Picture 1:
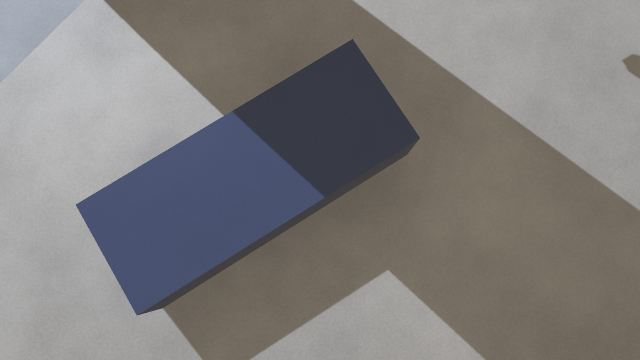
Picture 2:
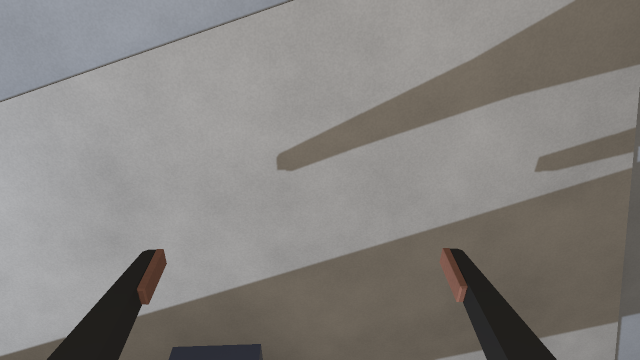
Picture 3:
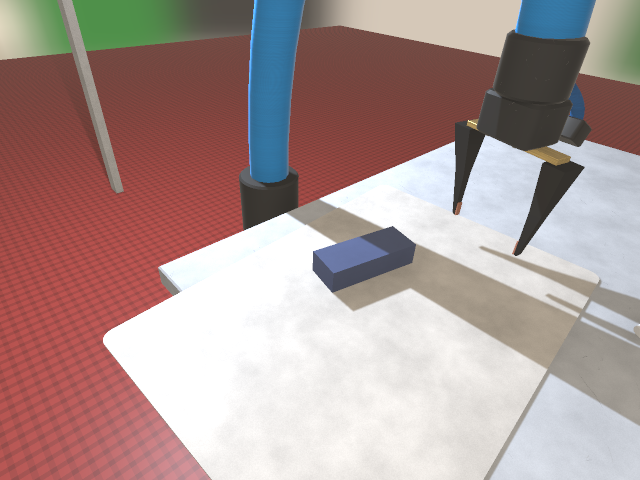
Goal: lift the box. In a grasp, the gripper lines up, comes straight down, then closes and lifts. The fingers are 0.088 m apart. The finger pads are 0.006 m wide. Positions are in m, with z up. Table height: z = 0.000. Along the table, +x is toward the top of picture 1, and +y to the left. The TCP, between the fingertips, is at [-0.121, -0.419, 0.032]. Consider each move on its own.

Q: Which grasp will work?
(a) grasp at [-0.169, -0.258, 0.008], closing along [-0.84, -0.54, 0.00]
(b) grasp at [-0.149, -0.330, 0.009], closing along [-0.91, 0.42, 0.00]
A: (a)

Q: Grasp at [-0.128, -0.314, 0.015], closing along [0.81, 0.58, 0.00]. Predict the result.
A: It's held firmly, and lifts cleanly.

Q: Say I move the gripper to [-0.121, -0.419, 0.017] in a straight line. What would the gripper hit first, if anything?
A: Nothing

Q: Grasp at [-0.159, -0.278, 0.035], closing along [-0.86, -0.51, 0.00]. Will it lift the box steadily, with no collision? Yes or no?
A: No

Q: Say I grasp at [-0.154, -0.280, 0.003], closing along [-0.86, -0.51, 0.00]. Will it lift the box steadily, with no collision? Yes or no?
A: Yes

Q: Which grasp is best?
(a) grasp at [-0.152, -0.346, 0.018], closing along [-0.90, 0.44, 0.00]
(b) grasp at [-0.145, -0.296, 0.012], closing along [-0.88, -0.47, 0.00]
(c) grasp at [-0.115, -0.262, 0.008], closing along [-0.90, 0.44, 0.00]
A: (b)

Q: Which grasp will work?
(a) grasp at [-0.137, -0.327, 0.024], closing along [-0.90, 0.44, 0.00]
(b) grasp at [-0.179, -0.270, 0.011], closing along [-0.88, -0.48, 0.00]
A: (b)

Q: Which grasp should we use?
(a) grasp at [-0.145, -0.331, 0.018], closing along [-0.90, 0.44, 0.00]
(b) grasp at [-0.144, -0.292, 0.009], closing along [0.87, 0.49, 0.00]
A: (b)

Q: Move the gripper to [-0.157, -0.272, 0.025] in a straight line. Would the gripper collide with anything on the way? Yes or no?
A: No
